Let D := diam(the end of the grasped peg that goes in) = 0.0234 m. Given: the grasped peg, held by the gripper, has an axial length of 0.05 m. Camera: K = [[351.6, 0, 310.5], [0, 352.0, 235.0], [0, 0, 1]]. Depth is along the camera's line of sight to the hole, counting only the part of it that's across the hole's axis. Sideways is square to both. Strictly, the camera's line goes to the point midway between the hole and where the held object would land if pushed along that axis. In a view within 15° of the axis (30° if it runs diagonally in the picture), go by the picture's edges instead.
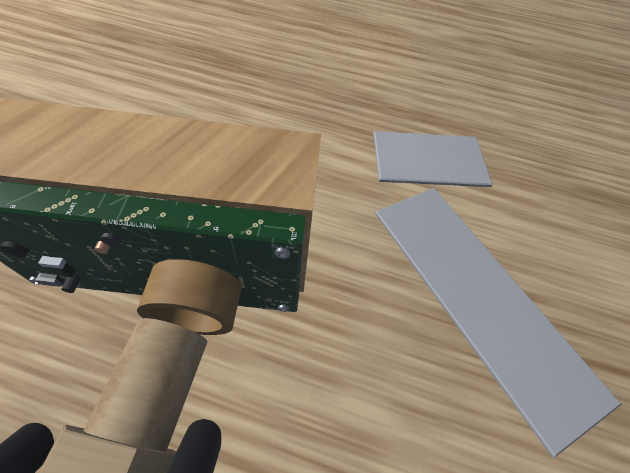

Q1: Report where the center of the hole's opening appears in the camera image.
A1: [186, 320]
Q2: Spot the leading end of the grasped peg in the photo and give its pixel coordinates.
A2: [173, 332]
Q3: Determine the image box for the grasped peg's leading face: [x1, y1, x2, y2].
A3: [138, 318, 207, 344]
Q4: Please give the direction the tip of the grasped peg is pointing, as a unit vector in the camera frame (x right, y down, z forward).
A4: [0.22, -0.82, 0.52]
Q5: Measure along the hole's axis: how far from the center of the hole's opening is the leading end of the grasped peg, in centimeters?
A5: 0.35 cm
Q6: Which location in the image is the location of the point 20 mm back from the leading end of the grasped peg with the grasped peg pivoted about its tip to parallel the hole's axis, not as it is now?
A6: [153, 396]
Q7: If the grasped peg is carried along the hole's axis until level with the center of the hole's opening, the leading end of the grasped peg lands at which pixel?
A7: [176, 321]
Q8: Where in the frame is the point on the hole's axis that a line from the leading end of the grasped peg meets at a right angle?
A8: [183, 331]
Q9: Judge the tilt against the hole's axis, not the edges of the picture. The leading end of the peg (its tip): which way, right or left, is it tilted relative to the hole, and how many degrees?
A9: Right, 7°
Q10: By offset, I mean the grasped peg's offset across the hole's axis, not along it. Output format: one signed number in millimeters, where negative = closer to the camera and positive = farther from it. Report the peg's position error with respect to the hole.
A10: 3.5
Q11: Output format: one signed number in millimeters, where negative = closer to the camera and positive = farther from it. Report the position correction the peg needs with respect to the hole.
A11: -3.5
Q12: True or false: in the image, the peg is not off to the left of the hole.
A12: False
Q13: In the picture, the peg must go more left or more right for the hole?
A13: More right
